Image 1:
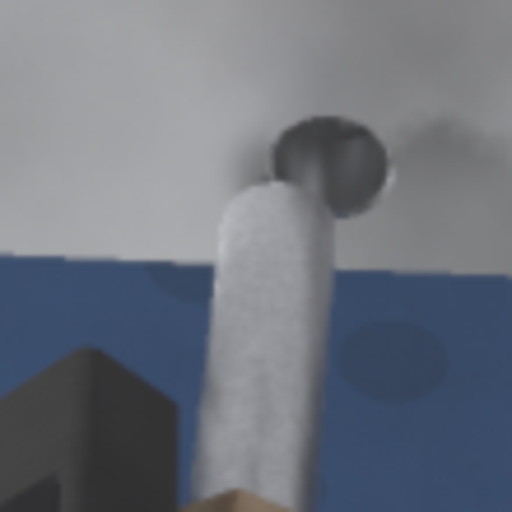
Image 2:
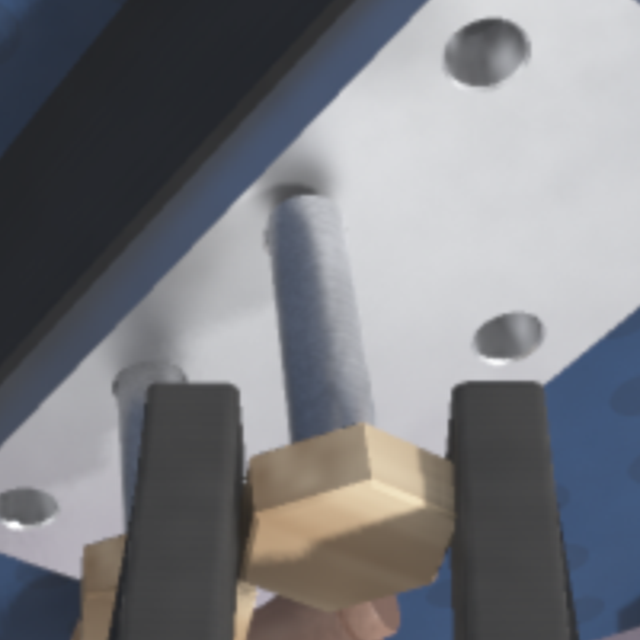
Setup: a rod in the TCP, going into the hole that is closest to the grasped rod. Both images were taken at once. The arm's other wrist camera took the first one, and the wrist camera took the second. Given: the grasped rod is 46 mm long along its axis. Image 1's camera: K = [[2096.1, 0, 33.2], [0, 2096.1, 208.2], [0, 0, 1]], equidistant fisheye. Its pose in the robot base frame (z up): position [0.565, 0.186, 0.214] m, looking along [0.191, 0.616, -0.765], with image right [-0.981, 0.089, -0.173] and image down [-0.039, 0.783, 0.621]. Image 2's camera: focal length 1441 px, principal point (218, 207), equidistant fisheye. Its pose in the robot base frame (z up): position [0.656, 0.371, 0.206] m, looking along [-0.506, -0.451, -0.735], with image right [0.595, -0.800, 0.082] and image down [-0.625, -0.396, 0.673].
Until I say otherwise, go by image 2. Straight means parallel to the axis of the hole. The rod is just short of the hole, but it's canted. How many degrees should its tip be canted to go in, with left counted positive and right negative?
+1.8°
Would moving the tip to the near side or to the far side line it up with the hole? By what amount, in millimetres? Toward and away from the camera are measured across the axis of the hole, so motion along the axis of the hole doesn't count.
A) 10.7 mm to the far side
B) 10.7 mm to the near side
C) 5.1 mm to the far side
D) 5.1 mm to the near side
C
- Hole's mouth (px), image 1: (330, 168)
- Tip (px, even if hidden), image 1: (280, 218)
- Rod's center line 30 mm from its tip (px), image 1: (252, 502)
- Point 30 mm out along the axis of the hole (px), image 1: (300, 439)
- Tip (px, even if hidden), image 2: (304, 218)
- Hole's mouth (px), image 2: (304, 236)
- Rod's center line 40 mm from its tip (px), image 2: (342, 504)
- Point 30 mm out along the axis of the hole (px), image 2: (339, 435)
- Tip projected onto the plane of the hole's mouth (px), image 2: (302, 205)
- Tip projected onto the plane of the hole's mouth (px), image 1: (282, 200)
